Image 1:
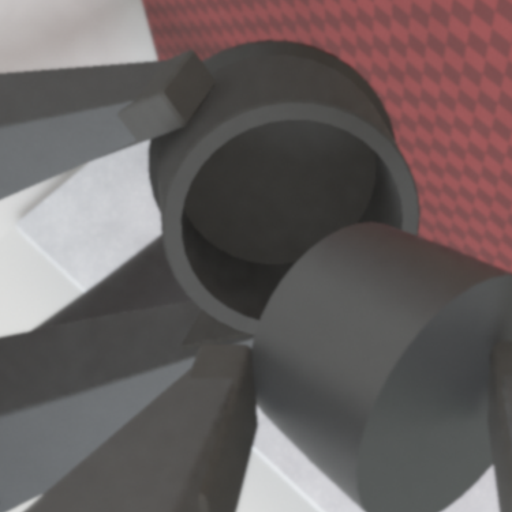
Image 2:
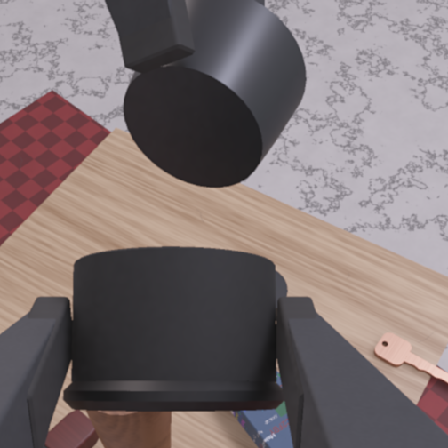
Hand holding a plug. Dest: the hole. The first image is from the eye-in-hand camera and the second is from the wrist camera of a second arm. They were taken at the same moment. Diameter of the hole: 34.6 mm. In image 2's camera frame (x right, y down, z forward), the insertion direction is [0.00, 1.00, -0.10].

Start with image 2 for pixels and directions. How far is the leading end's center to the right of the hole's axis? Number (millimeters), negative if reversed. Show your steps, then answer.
Leading end at (191, 131), hole at (175, 266)
Gap along the axis ≈ 28.3 mm
Pushed straight in, it lands at (191, 266)
Its miss has a component of 16.1 px to the right
Scale that way ≈ 4.94 px/mm
Offset = 16.1 / 4.94 = 3.3 mm
Final answer: 3.3
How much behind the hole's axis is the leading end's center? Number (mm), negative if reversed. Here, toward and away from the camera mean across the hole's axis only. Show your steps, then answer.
Image 2: leading end at (191, 131), hole at (175, 266)
Image 1: leading end at (338, 328), hole at (294, 227)
Let g be the gap along the axis, d the offset away from image 2's camera, and s the offset to the right in image 2
s ≈ 3.3 mm
In image 2 it looks 27.8 mm out along the axis: 0.98 g - 0.17 d = 27.8
In image 1 it looks 1.6 mm across the axis (right is positive): 0.95 d + 0.31 s = 1.6
Solving: g = 28.5 mm, d = 0.6 mm
Final answer: 0.6
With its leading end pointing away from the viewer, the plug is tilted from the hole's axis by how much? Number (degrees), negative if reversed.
-27
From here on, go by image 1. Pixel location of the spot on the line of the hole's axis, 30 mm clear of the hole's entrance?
(323, 320)
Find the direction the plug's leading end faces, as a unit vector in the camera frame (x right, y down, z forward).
[-0.72, -0.46, 0.52]
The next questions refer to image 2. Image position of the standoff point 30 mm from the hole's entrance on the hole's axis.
(175, 122)
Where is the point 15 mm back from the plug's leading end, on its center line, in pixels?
(216, 87)
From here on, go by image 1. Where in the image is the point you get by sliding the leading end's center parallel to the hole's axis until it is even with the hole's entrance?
(309, 240)
